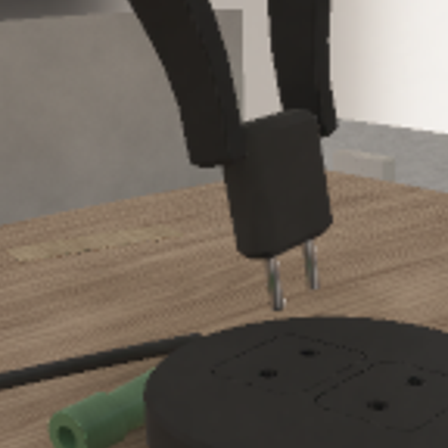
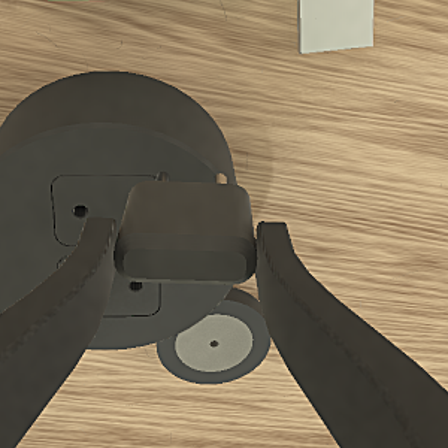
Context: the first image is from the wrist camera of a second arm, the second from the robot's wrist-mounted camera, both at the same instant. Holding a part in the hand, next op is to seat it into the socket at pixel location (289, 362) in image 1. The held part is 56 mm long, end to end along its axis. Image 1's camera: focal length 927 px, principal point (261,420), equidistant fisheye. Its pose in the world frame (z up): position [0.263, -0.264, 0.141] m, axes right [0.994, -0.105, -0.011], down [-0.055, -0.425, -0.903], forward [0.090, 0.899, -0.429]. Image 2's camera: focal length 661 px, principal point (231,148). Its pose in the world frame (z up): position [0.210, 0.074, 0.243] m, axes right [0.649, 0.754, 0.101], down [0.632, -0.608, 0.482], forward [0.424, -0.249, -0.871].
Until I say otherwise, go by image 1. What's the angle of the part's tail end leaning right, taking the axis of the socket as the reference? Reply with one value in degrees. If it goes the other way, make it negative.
-9
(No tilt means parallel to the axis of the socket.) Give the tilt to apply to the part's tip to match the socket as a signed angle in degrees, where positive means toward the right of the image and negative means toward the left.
-9°
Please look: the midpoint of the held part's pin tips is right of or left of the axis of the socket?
Right
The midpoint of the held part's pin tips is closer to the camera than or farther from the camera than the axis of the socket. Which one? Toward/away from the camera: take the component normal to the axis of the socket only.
Farther
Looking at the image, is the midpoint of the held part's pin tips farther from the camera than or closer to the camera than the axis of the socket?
Farther
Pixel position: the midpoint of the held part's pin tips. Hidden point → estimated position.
(296,298)
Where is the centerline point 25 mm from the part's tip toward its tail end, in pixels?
(283,219)
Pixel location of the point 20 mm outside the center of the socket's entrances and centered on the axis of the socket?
(289,293)
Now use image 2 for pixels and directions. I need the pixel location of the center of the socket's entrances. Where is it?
(107,211)
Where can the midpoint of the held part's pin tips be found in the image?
(191,177)
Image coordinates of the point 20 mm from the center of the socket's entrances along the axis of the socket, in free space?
(104,246)
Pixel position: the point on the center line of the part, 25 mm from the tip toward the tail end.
(189,211)
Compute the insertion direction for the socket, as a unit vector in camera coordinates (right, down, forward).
[-0.10, -0.48, 0.87]
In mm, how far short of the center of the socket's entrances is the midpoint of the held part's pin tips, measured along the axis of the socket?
7.4 mm
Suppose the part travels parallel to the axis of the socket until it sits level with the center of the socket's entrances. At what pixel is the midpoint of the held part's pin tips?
(190,166)
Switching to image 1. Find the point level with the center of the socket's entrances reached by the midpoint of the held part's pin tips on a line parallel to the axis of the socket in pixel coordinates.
(296,321)
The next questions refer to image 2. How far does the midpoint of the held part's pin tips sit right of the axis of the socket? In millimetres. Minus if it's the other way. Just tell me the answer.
28.3
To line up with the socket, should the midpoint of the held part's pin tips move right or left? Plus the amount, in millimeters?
28.3 mm left
